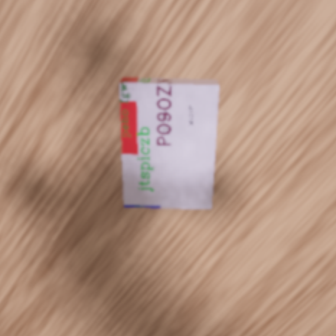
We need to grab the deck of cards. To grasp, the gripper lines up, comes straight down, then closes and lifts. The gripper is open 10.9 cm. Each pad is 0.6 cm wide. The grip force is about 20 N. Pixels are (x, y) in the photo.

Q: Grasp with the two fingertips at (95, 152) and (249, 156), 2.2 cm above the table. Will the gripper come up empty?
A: Yes
